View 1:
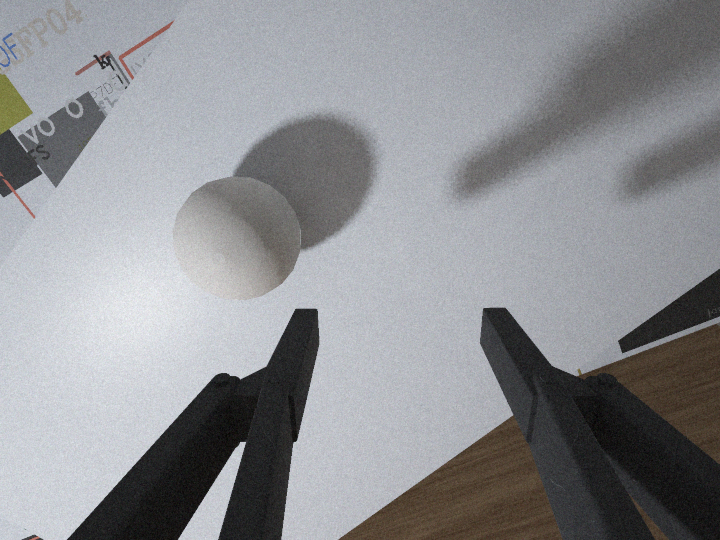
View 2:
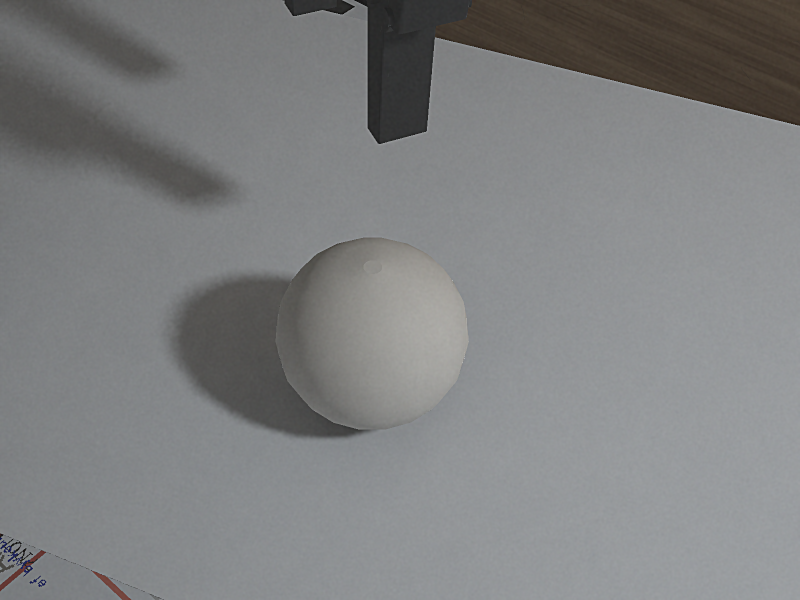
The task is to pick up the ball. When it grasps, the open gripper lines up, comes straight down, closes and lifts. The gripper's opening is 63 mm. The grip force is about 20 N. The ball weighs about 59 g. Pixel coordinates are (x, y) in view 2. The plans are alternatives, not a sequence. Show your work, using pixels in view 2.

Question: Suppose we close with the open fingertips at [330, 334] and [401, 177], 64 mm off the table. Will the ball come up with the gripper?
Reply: Way in: clear.
Between the pads: nothing. They close 7 mm short of it.
Answer: No

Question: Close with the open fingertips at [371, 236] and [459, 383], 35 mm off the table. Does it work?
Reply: Way in: clear.
The fingers overlap it by 21 mm from their tips.
Width at the pads: 53 mm
Once gripped, the pads press on it about 15° from head-on.
Weight: about 59 g
Center of mass: [372, 333], 13 mm horizontally from the middle of where it's gripped
The pads can hold that.
Answer: Yes
